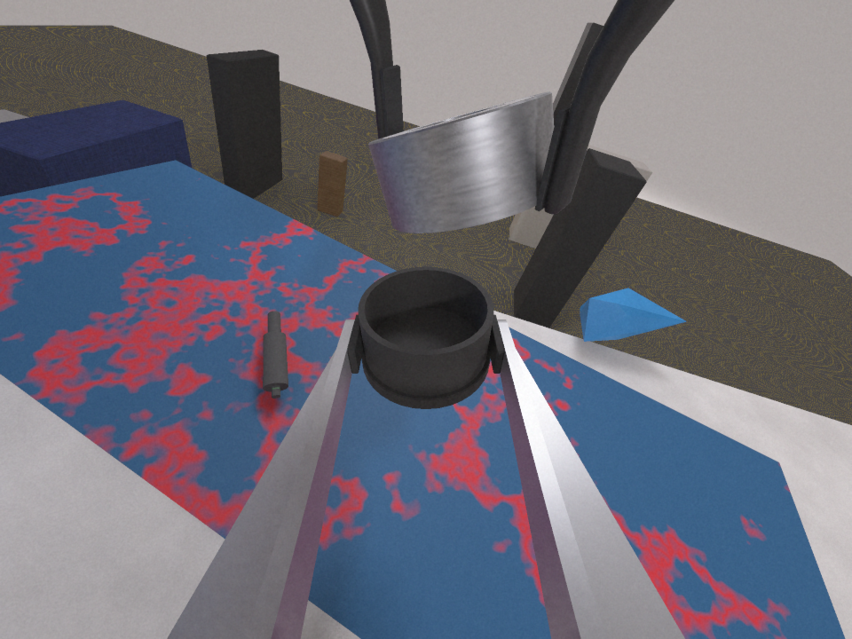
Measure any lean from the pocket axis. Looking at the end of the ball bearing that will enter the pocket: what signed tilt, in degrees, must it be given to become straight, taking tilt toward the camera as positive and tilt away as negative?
-12°

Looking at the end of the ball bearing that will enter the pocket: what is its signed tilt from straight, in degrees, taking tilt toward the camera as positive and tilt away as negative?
12°

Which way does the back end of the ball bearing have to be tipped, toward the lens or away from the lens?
Toward the lens

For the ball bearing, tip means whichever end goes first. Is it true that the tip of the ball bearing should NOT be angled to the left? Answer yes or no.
no

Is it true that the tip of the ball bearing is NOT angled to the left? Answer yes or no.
yes

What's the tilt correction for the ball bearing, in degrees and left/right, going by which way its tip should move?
15° left

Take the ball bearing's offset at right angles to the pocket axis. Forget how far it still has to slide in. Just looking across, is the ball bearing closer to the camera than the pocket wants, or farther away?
closer

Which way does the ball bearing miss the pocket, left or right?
right

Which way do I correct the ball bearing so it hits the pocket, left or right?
left

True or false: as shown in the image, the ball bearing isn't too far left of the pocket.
True
